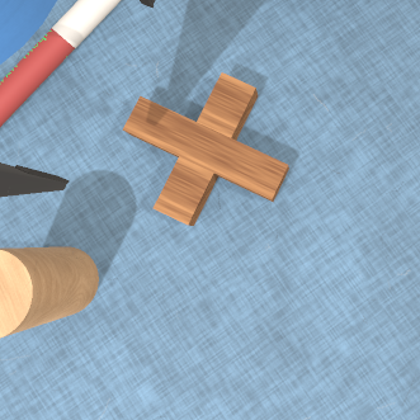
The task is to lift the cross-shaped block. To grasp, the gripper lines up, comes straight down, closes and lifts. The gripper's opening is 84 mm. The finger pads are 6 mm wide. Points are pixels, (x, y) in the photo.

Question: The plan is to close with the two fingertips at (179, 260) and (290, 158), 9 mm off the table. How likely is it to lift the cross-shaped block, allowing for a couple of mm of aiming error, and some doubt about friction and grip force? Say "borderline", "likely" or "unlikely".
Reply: likely
